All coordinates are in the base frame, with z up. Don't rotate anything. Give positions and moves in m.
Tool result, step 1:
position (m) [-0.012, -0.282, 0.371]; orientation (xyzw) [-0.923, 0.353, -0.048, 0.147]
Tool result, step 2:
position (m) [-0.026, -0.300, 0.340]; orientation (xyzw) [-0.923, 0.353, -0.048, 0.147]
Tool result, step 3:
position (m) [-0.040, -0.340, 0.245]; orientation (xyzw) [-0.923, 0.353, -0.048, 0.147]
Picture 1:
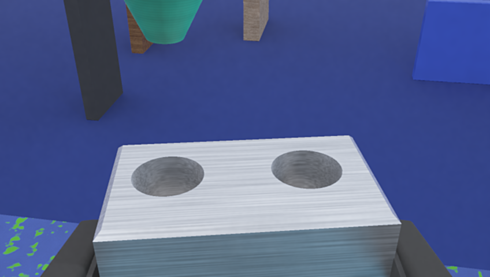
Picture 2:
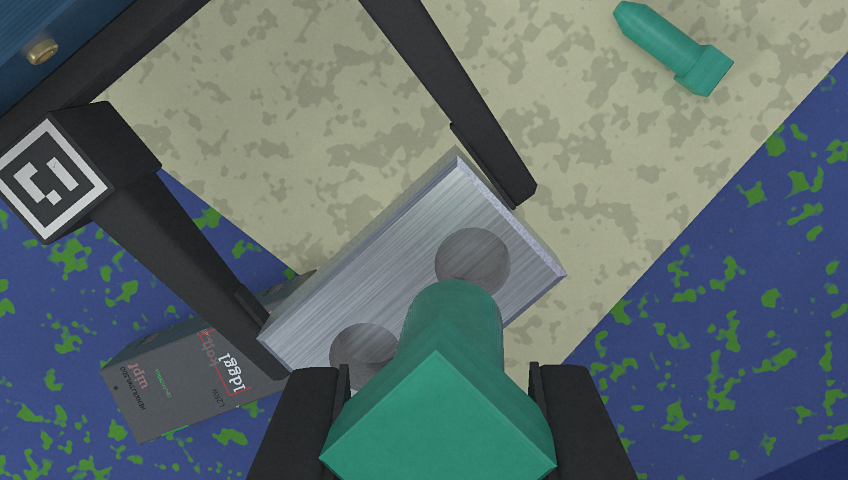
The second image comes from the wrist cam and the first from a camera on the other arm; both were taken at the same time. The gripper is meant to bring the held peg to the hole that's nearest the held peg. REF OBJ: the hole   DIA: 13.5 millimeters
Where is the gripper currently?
[-0.040, -0.340, 0.245]
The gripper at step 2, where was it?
[-0.026, -0.300, 0.340]
